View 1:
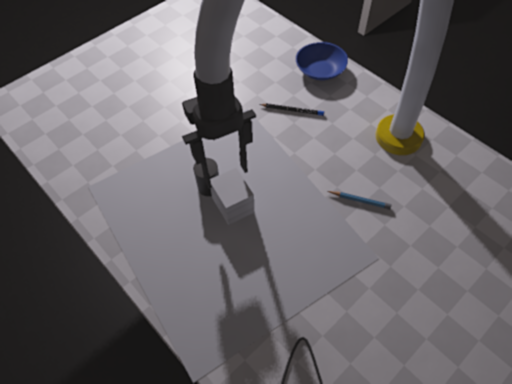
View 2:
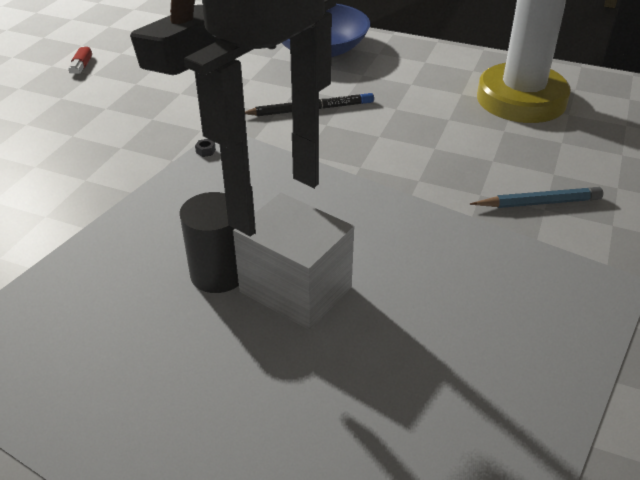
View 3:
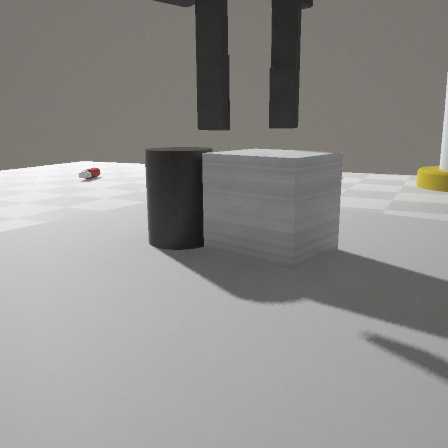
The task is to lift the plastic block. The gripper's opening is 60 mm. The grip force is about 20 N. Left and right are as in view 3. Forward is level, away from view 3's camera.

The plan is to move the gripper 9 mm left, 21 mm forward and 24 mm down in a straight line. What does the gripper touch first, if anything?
The cylinder
